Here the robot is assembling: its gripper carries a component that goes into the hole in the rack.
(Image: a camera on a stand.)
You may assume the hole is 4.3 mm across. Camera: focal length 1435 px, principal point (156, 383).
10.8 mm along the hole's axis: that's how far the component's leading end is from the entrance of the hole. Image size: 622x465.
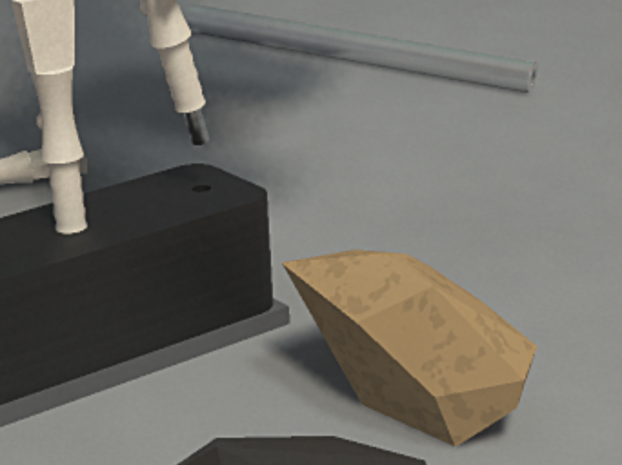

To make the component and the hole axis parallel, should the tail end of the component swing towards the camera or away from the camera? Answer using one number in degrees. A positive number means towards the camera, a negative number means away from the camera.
-8

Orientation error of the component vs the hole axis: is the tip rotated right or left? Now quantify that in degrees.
11° right

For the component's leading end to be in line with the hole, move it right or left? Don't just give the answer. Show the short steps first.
Tip at (200, 141), hole at (201, 188)
Gap along the axis ≈ 10.8 mm
Pushed straight in, it lands at (204, 189)
Its miss has a component of 2.9 px right
Scale that way ≈ 4.65 px/mm
Offset = 2.9 / 4.65 = 0.6 mm
So: left

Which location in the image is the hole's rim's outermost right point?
(211, 187)

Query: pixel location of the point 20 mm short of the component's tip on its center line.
(175, 55)

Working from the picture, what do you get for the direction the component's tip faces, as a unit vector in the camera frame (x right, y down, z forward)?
[0.27, 0.78, 0.57]

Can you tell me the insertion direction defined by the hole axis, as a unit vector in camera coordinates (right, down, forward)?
[0.09, 0.88, 0.46]

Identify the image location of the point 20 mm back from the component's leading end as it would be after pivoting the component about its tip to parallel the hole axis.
(193, 47)

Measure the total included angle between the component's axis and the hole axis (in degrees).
13
